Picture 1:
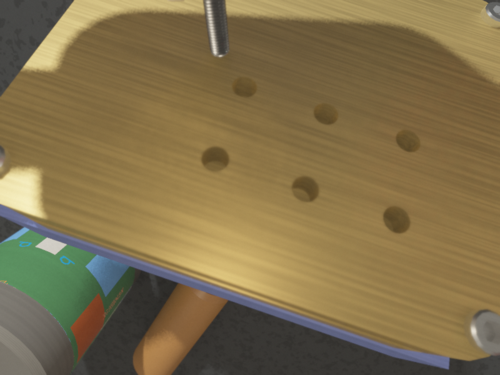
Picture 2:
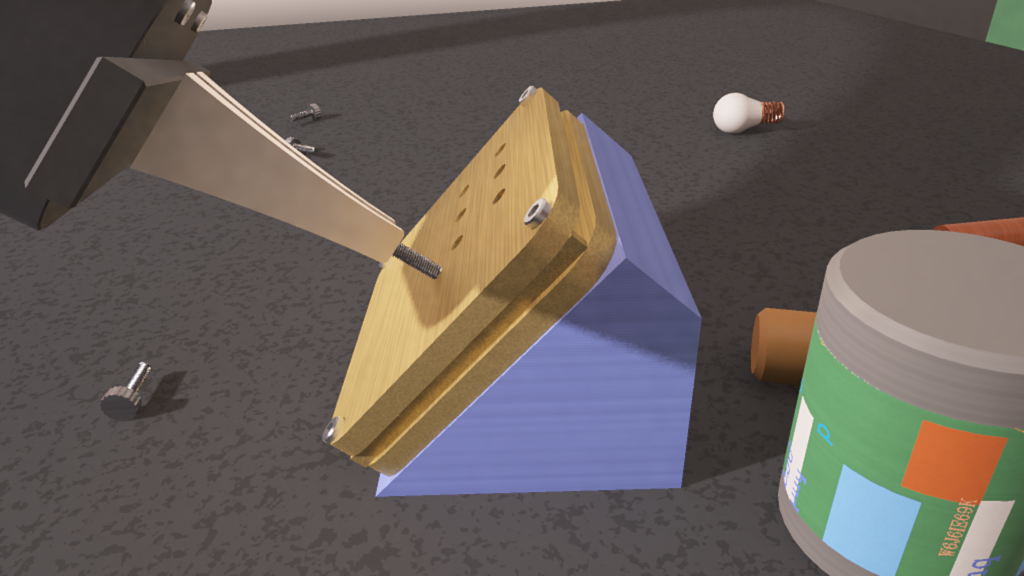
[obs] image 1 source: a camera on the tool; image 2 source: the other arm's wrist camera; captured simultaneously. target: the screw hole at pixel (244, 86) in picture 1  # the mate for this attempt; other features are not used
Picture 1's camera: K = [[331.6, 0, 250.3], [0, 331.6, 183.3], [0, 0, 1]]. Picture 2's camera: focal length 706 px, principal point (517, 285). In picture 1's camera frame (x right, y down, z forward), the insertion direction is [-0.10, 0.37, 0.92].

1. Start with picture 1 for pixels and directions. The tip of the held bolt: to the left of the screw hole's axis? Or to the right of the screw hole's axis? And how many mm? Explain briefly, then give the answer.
Tip at (219, 50), screw hole at (244, 86)
Gap along the axis ≈ 0.4 mm
Pushed straight in, it lands at (219, 51)
Its miss has a component of 27.3 px left
Scale that way ≈ 4.98 px/mm
Offset = 27.3 / 4.98 = 5.5 mm
=> Left, 5.5 mm
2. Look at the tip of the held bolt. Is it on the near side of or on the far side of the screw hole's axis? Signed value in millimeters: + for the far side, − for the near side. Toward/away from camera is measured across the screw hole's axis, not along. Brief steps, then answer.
Picture 1: tip at (219, 50), screw hole at (244, 86)
Picture 2: tip at (437, 273), screw hole at (456, 242)
Let g be the gap along the axis, d the offset away from picture 1's camera, and s the offset to the right in picture 1
s ≈ -5.5 mm
In picture 1 it looks 6.4 mm out along the axis: 0.62 g + 0.78 d + 0.05 s = 6.4
In picture 2 it looks -0.6 mm out along the axis: 0.97 g + 0.03 d + 0.23 s = -0.6
Solving: g = 0.4 mm, d = 8.2 mm
=> 8.2
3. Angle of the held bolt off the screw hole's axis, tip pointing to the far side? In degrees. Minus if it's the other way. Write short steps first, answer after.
If it were straight, the held bolt would be seen about 44° from end-on
It's seen about 48° from end-on
Its rear end leans 48 - 44 = 4° to the far side, so its tip points to the near side
=> -4
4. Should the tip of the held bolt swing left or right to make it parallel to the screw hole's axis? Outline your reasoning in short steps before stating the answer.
Tip at (219, 50)
10 mm back along its center line: (214, 5)
If it were straight, that would be at (220, 8)
The difference has a component of 6.4 px left
At about 5.7 px/mm, that's 6.4 / 5.7 = 1.1 mm
Its rear end leans asin(1.1 / 10) = 6° that way, so its tip points right
=> Left
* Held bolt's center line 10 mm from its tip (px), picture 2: (404, 253)
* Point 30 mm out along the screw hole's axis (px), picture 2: (359, 171)
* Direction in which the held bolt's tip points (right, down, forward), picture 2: [0.77, 0.47, 0.43]
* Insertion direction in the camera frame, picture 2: [0.76, 0.56, 0.33]
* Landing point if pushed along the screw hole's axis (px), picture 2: (439, 273)
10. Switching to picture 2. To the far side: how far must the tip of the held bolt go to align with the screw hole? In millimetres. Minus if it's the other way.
4.0
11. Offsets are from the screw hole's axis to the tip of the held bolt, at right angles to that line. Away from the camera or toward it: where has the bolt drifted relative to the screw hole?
Toward it
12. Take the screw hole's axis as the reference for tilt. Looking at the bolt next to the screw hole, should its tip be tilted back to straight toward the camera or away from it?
Its tip should be tilted back toward the camera.
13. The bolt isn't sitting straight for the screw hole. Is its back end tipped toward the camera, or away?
Toward
